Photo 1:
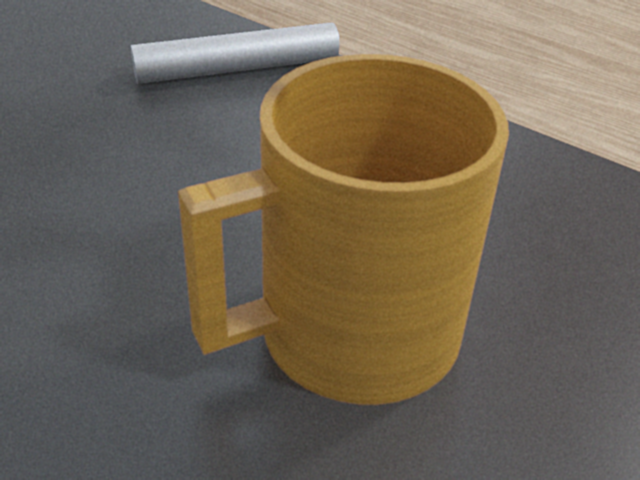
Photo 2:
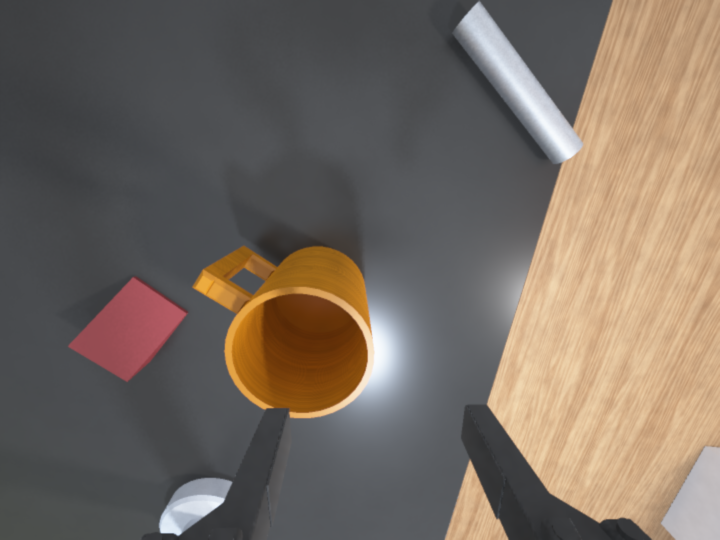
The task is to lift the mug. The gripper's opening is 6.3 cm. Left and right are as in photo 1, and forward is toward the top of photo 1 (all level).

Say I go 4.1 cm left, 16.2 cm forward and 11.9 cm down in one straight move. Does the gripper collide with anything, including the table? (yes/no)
no
